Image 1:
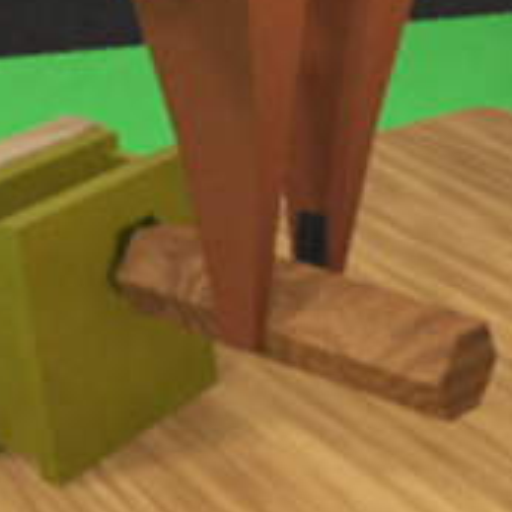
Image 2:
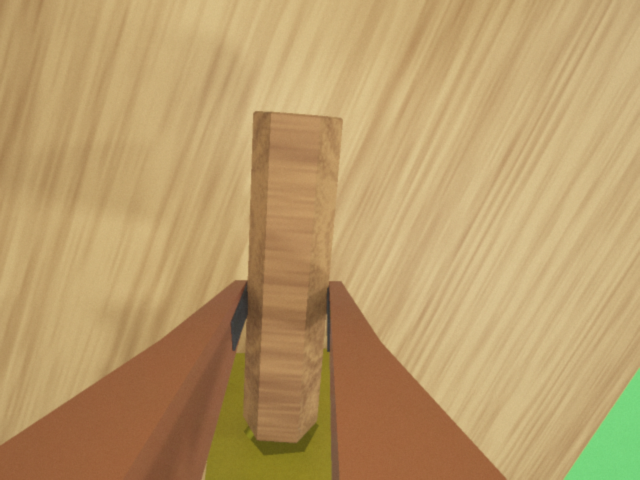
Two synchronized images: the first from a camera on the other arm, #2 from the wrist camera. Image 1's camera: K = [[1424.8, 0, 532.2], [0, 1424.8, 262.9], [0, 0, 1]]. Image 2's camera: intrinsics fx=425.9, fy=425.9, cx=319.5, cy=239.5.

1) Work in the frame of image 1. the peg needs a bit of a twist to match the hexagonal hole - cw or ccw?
ccw

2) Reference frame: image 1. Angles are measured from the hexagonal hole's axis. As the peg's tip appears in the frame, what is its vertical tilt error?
Tip tilted up

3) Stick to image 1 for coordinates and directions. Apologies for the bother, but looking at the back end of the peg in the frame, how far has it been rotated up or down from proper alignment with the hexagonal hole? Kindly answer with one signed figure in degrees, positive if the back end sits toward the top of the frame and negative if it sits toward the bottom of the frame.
-3°

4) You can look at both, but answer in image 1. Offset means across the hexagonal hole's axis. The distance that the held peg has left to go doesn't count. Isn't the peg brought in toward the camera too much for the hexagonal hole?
No

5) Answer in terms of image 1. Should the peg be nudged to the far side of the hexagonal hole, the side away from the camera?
No

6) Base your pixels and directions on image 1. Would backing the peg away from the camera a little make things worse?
Yes
